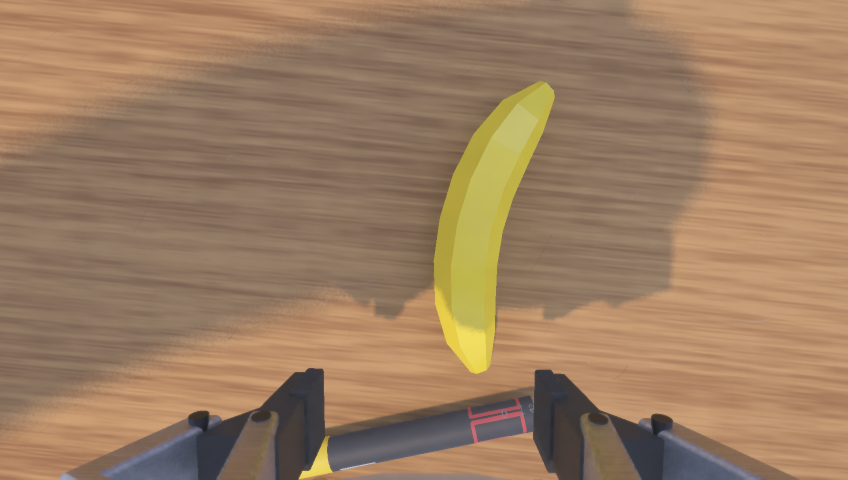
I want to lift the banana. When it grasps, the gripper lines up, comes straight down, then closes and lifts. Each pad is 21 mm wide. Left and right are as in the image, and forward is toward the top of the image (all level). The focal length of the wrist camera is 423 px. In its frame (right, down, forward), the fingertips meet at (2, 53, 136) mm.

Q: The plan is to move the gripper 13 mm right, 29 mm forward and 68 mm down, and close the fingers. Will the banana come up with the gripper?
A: Yes

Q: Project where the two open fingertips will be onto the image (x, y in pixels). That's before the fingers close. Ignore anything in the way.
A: (386, 277) and (527, 277)

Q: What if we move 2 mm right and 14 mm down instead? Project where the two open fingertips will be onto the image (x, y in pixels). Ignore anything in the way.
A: (340, 384) and (528, 385)

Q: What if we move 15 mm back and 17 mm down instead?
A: (337, 420) and (520, 422)

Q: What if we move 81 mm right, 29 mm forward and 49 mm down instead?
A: (538, 284) and (695, 284)
